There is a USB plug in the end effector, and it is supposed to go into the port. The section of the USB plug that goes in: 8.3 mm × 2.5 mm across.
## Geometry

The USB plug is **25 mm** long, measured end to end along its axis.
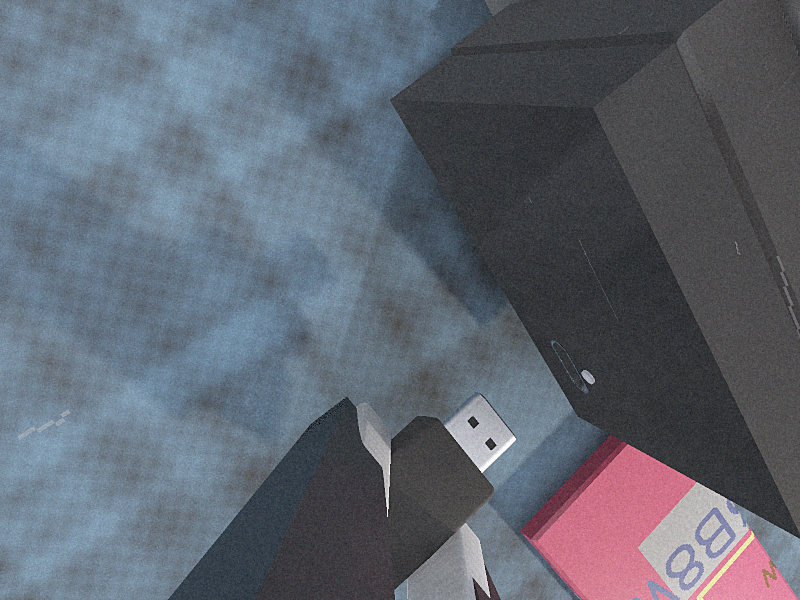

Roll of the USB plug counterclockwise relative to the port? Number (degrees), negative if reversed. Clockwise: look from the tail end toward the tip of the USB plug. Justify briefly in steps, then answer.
Across its tip, its midline runs from (477, 391) to (515, 439)
Matched to the port, that would run from (481, 392) to (510, 437)
So it's rolled about 18° counterclockwise
So: 18
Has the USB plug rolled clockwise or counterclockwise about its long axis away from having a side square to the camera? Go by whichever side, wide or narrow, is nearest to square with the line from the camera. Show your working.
Across its tip, its midline runs from (477, 391) to (515, 439)
Square to the camera, that would run from (474, 391) to (518, 438)
So it's rolled about 18° clockwise
So: clockwise
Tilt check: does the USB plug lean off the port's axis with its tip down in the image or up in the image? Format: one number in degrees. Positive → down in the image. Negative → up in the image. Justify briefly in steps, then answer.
Tip at (496, 415)
10 mm back along its center line: (440, 468)
If it were straight, that would be at (438, 466)
The difference has a component of 3.1 px down in the image
At about 8.05 px/mm, that's 3.1 / 8.05 = 0.4 mm
Its tail end leans asin(0.4 / 10) = 2° that way, so its tip points up in the image
So: -2
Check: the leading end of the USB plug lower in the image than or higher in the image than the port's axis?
higher
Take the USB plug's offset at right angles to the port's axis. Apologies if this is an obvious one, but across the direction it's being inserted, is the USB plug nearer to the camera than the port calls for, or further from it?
further
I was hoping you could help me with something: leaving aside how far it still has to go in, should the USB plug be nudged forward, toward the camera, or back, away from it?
forward
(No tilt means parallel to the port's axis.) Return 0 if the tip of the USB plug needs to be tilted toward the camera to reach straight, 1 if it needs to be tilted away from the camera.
0
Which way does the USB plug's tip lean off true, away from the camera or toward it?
Away
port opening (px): (570, 366)
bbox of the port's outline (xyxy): [552, 341, 587, 391]
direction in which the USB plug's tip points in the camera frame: [0.73, -0.63, 0.28]
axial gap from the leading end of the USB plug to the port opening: 11.1 mm
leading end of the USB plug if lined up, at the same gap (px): (506, 422)
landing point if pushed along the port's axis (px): (558, 360)
